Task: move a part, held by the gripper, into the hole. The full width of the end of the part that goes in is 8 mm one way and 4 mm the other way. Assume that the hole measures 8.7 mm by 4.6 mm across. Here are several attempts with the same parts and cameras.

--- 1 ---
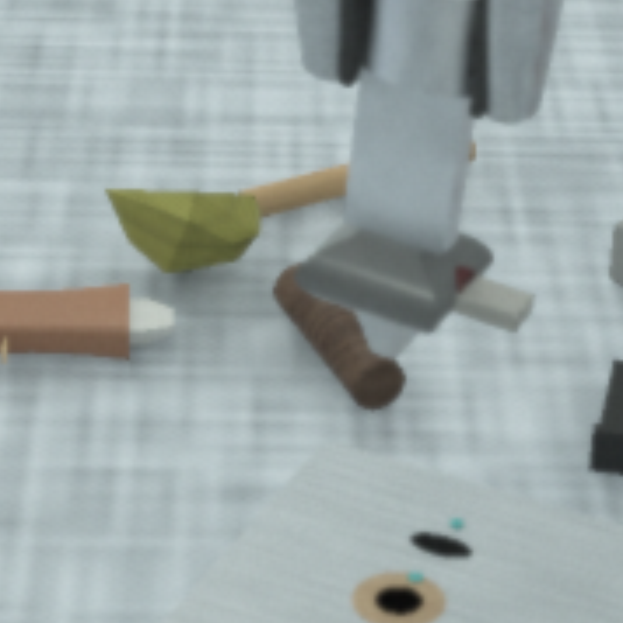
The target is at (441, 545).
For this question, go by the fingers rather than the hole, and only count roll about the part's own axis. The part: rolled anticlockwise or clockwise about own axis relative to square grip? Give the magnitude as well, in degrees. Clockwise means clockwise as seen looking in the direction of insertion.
0 degrees

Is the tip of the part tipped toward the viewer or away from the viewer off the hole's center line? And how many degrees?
Away, 2 degrees

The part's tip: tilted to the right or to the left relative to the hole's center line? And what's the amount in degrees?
Left, 4 degrees

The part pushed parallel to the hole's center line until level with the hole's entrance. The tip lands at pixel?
(375, 529)

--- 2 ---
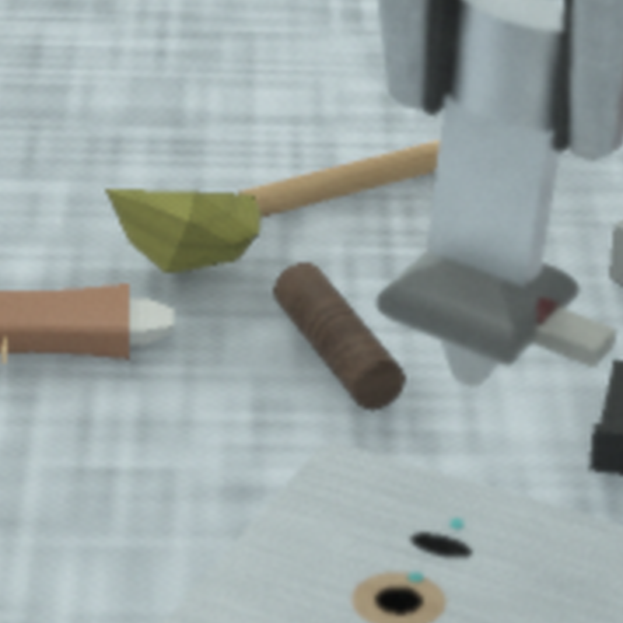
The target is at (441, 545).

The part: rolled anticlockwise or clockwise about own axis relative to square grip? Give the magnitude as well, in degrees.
0 degrees

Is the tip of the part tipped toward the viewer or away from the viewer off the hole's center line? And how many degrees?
Away, 3 degrees

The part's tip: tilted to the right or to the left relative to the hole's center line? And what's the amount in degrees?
Left, 3 degrees

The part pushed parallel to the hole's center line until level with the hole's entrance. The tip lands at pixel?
(455, 549)

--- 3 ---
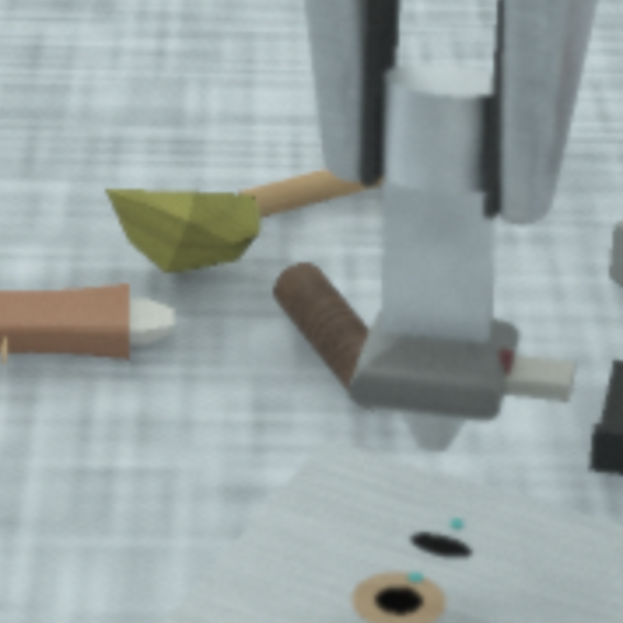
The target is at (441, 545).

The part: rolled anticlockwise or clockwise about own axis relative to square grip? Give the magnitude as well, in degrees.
Anticlockwise, 14 degrees

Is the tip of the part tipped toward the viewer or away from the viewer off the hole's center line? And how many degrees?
0 degrees

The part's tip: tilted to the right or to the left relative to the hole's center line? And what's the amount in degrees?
Right, 1 degree

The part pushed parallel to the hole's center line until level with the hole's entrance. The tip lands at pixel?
(427, 531)

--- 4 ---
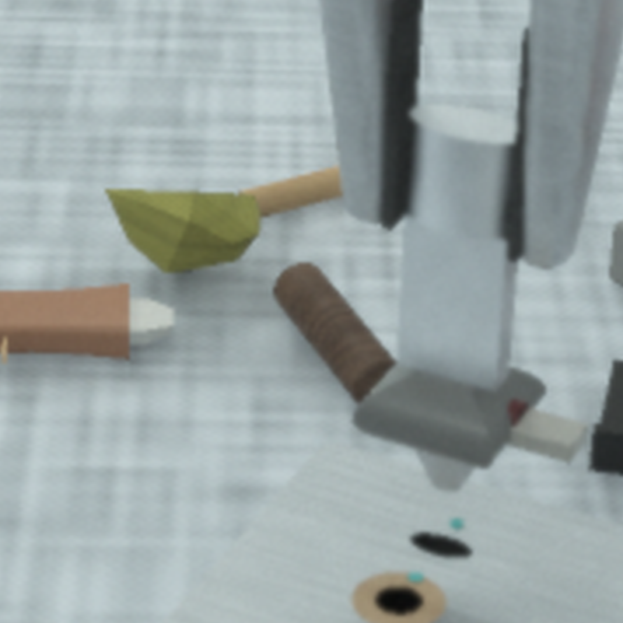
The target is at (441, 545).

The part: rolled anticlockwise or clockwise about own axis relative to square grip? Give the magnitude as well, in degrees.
0 degrees

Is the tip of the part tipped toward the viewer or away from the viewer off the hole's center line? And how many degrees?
0 degrees

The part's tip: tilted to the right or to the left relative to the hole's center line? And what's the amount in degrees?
0 degrees

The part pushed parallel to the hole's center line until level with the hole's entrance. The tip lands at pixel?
(441, 545)

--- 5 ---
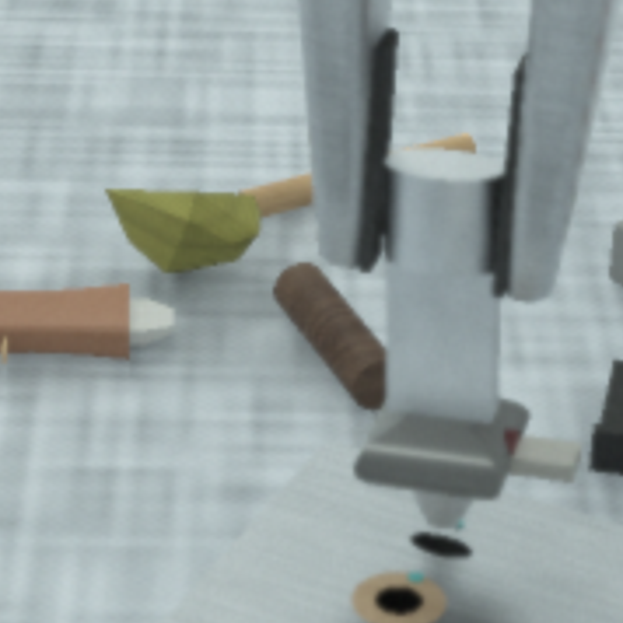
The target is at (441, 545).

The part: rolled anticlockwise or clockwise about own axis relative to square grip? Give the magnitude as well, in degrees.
0 degrees

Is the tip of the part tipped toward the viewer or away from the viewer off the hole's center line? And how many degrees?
Toward, 1 degree

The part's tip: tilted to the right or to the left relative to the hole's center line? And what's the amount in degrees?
Right, 3 degrees

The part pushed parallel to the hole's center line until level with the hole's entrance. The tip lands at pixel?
(441, 545)

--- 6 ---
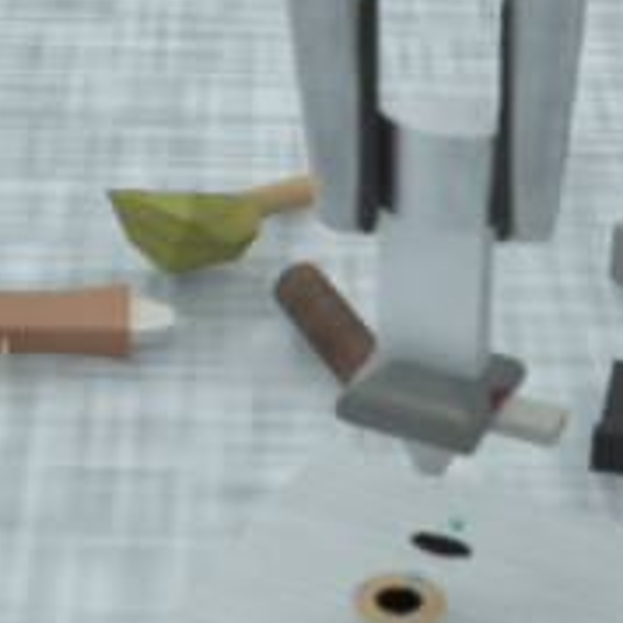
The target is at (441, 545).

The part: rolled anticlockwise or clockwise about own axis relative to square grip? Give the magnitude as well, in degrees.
Clockwise, 16 degrees

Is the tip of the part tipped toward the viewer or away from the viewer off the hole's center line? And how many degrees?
Away, 3 degrees

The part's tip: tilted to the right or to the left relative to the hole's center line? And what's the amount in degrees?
Right, 1 degree

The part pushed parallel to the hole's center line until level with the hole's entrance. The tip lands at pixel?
(424, 540)

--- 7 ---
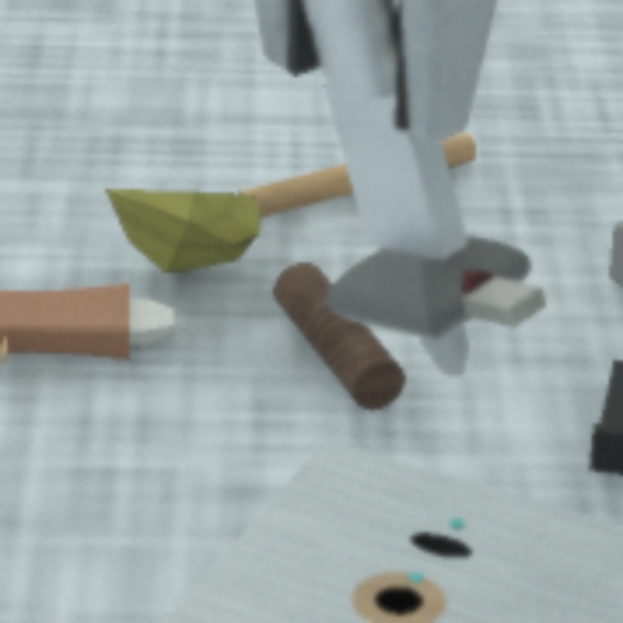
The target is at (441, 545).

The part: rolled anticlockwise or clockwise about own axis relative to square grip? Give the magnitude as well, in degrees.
Anticlockwise, 1 degree

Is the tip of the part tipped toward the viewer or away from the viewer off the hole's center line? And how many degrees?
Toward, 5 degrees

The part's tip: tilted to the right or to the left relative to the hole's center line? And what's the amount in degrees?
Right, 17 degrees

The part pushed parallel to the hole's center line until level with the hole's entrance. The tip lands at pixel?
(441, 545)
